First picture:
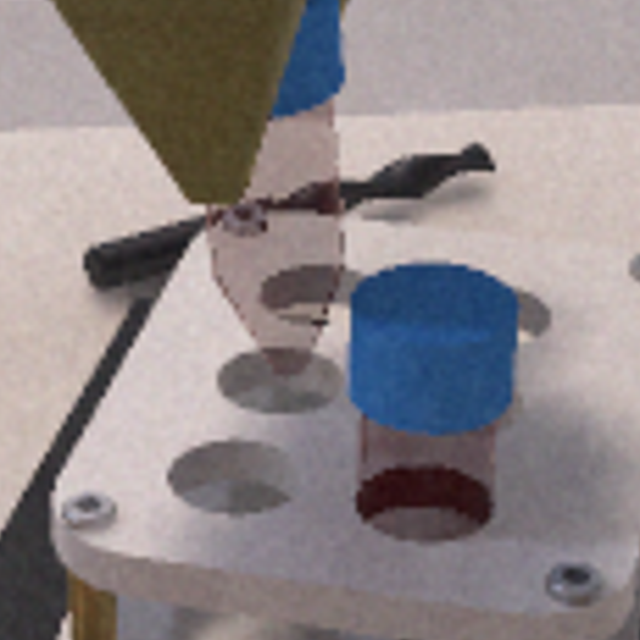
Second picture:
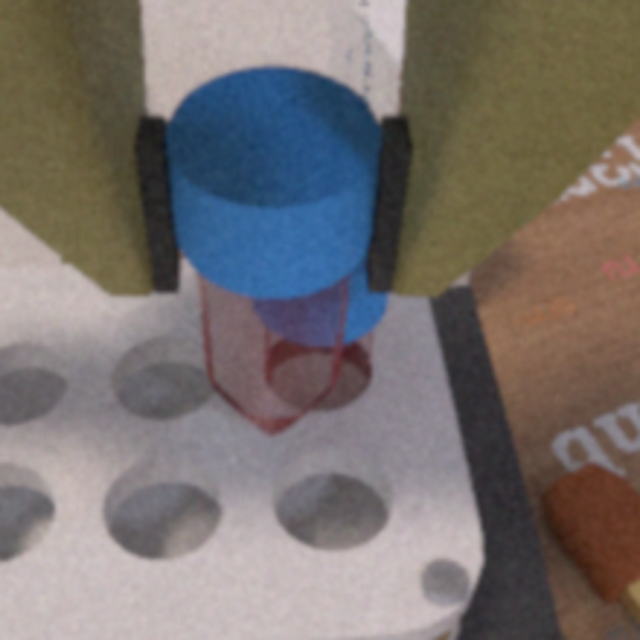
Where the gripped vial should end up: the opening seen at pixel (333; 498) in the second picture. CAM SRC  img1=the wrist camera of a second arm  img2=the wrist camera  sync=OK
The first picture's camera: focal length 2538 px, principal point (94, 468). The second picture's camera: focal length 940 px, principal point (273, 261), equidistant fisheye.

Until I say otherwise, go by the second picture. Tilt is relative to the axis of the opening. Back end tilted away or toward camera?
toward
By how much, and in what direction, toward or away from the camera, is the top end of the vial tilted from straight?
6° toward the camera
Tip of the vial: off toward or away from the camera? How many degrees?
Away, 6°
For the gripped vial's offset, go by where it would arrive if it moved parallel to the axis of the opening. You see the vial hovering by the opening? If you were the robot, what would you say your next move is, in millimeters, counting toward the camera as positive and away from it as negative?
+3.6 mm
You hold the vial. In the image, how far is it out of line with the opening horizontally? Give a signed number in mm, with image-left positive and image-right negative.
+7.1 mm
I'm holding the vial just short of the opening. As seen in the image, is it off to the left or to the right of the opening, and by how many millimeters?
To the left, 7.1 mm
